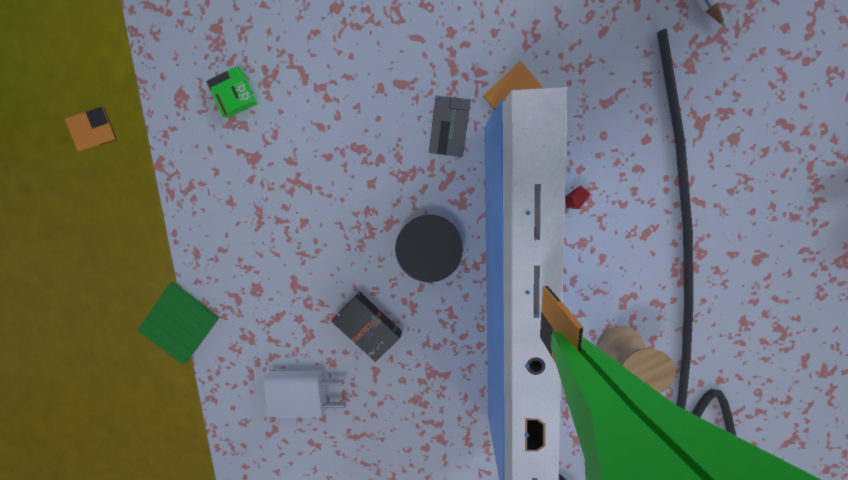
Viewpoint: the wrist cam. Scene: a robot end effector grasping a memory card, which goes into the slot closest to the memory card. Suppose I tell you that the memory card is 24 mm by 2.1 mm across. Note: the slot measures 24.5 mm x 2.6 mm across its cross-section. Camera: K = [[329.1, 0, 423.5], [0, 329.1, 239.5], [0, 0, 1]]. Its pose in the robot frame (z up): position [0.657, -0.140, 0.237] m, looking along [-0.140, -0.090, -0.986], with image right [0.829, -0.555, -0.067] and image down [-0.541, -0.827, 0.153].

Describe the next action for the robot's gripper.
Tilt the memory card's tail end 3.8° to the left and 7.8° toward the top of the picture, pivoting on its leading end. Move the memory card 5 mm toward the top of the picture. Then guide it straight in.

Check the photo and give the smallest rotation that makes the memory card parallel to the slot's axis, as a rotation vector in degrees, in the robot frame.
[-9, 1, 0]

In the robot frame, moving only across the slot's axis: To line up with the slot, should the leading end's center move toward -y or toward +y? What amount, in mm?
4 mm +y

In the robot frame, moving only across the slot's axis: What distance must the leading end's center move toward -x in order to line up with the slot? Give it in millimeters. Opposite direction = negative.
-3

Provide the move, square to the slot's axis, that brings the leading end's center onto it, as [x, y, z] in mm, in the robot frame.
[2.6, 4.5, 0.0]
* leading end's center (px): (543,311)
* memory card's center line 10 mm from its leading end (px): (552,324)
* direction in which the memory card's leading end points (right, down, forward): [0.00, -0.29, 0.96]
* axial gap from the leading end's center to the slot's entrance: 11 mm
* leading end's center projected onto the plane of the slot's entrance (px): (536,303)
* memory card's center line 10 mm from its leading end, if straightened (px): (551,321)
